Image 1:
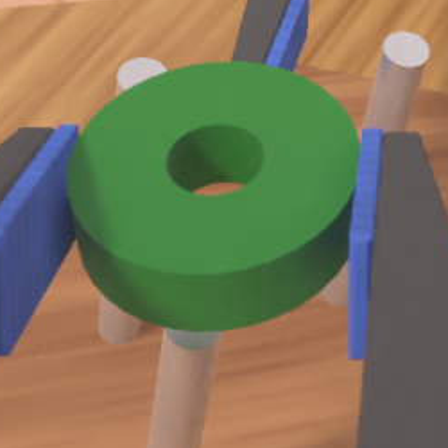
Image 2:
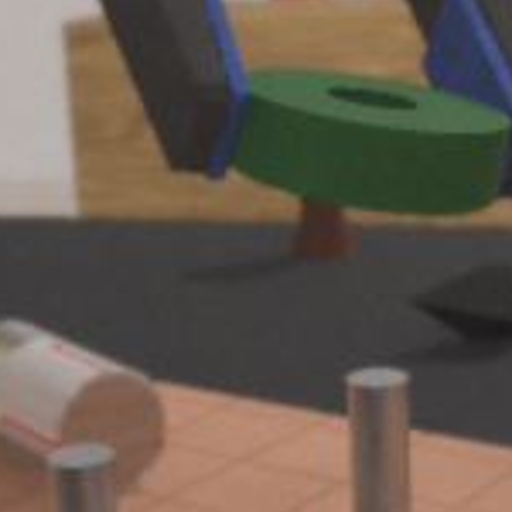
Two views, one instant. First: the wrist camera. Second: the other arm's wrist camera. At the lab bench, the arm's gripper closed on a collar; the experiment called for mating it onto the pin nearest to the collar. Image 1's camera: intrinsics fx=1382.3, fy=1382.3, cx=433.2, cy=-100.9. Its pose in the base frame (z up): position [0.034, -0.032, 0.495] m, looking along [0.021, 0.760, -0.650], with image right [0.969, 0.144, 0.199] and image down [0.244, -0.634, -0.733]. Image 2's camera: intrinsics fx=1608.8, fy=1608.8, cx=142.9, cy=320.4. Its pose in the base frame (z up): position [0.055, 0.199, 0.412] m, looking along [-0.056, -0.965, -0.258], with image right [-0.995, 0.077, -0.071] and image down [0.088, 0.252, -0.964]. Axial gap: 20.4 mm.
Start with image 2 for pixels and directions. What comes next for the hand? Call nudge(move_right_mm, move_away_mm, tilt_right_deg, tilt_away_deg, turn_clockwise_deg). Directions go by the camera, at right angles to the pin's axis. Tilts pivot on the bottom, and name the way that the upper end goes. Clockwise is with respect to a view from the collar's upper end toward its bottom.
nudge(1.2, -0.4, -12, 3, 0)
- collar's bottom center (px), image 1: (221, 217)
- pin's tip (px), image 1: (194, 324)
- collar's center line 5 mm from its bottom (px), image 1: (217, 180)
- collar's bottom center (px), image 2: (358, 177)
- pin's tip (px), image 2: (377, 377)
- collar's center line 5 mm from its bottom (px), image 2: (367, 127)
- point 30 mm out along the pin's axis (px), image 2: (366, 78)
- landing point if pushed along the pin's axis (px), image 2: (365, 376)
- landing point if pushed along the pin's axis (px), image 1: (202, 331)
